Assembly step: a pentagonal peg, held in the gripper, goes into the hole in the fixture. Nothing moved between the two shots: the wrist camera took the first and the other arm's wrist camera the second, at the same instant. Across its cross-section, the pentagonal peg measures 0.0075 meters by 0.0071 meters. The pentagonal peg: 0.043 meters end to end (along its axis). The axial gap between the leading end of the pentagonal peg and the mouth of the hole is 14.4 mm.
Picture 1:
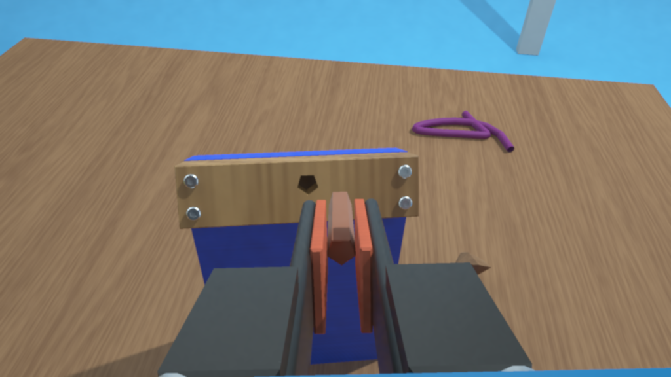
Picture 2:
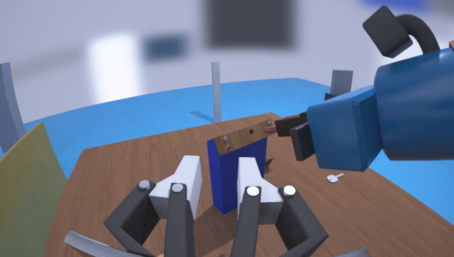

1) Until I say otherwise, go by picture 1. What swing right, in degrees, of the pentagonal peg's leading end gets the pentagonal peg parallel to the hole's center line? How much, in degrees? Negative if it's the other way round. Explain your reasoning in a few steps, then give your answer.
Leading end at (340, 200)
30 mm back along its center line: (340, 233)
If it were straight, that would be at (351, 219)
The difference has a component of 10.8 px left
At about 3.62 px/mm, that's 10.8 / 3.62 = 3.0 mm
Its back end leans asin(3.0 / 30) = 6° that way, so its leading end points right
Answer: -6

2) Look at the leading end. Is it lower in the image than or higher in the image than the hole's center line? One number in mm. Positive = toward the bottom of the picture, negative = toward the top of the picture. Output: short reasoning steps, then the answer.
Leading end at (340, 200), hole at (307, 184)
Gap along the axis ≈ 14.4 mm
Pushed straight in, it lands at (335, 194)
Its miss has a component of 10.1 px toward the bottom of the picture
Scale that way ≈ 2.74 px/mm
Offset = 10.1 / 2.74 = 3.7 mm
Answer: +3.7

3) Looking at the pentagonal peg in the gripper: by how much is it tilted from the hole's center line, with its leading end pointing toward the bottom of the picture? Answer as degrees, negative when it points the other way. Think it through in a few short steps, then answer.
Leading end at (340, 200)
30 mm back along its center line: (340, 233)
If it were straight, that would be at (351, 219)
The difference has a component of 14.0 px toward the bottom of the picture
At about 3.56 px/mm, that's 14.0 / 3.56 = 3.9 mm
Its back end leans asin(3.9 / 30) = 7° that way, so its leading end points toward the top of the picture
Answer: -7
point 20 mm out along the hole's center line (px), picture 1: (310, 193)
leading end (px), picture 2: (264, 130)
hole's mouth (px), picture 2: (251, 131)
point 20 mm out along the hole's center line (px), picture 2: (260, 128)
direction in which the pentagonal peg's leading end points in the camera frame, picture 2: [-0.43, 0.08, 0.90]
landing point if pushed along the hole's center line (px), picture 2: (258, 132)

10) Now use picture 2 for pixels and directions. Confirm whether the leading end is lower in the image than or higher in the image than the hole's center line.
lower

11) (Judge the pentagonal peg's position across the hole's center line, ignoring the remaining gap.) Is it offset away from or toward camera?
Away

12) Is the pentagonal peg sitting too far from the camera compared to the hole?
Yes
